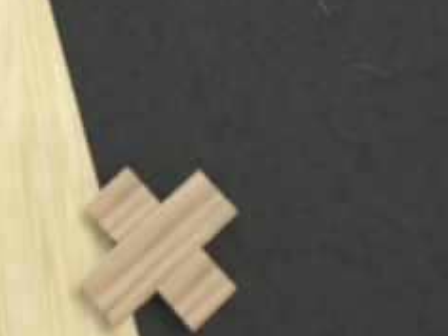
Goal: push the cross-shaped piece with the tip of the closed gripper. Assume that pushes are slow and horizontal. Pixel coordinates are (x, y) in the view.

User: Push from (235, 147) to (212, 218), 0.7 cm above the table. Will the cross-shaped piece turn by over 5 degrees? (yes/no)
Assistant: yes
